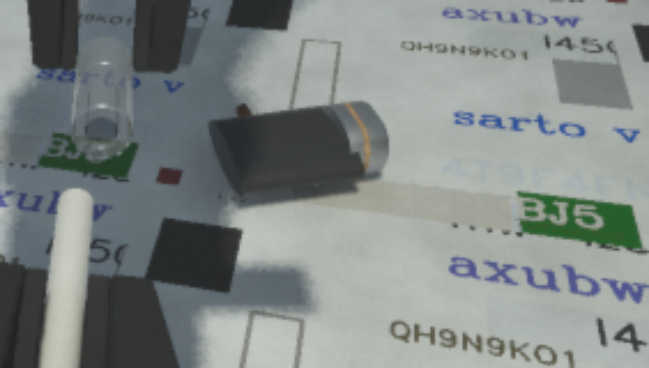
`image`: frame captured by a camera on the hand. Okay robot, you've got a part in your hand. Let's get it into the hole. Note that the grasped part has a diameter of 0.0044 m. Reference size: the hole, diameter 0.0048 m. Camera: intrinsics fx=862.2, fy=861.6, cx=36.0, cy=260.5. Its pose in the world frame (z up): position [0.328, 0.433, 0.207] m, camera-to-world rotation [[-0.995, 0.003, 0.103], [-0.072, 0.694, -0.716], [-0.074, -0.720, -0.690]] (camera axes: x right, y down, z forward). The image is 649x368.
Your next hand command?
Move the part 2.9 mm right and 2.7 mm to the far side. Then slide it straight in.

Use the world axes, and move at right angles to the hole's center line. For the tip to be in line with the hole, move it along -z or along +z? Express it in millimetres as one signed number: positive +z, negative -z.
-2.9

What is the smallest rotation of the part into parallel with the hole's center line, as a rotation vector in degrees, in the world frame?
[1, 0, 1]

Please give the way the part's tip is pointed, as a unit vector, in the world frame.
[-0.02, -1.00, -0.07]

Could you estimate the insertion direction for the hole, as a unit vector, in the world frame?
[0.00, -1.00, -0.09]

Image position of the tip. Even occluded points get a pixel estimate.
(76, 202)

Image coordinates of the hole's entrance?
(101, 133)

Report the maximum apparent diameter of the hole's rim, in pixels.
33 px

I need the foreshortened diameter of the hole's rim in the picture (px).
28 px

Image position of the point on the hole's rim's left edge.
(85, 132)

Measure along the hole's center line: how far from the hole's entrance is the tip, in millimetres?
22.0 mm

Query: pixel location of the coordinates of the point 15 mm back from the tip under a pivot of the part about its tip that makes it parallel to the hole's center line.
(70, 279)

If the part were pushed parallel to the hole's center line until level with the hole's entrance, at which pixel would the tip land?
(82, 116)
